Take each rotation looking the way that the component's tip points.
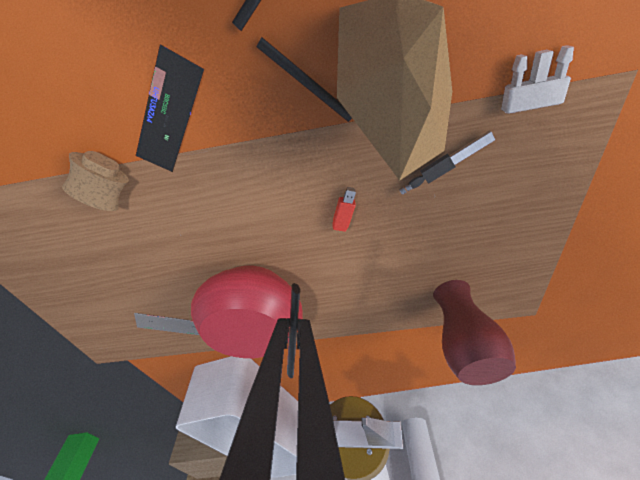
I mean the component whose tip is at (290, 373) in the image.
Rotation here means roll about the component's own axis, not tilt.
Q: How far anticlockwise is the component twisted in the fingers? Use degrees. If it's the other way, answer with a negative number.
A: +20
